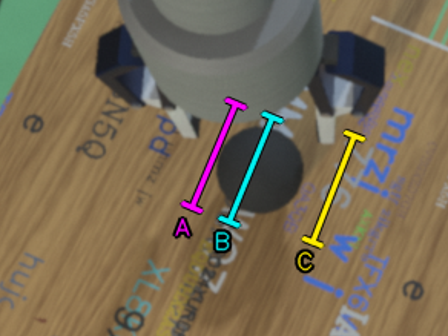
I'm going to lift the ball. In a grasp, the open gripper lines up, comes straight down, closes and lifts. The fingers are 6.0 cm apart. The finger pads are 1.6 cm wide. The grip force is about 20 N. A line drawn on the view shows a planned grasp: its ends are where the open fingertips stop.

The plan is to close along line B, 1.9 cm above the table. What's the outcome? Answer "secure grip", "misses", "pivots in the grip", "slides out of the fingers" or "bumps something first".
secure grip
